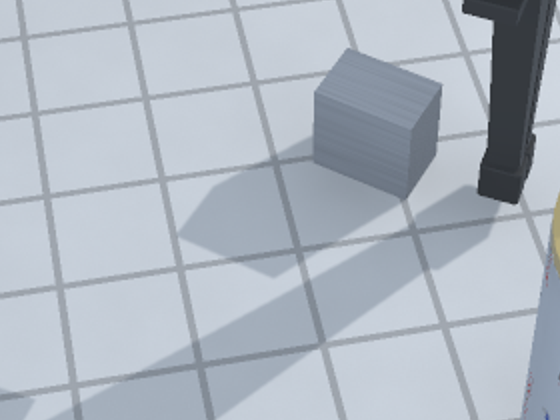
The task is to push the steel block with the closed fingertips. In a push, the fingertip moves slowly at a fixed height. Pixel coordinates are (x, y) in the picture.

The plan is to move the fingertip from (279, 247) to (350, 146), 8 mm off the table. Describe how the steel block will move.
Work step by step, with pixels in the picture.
In the picture, it goes mostly up.
The center of mass is at (376, 123). Projected to the push's height, it's at (375, 141).
The push's line passes left of the center of mass.
Pushing up, left of the center of mass, turns it clockwise.
Answer: It slides, and turns clockwise by about 20° (seen from above).
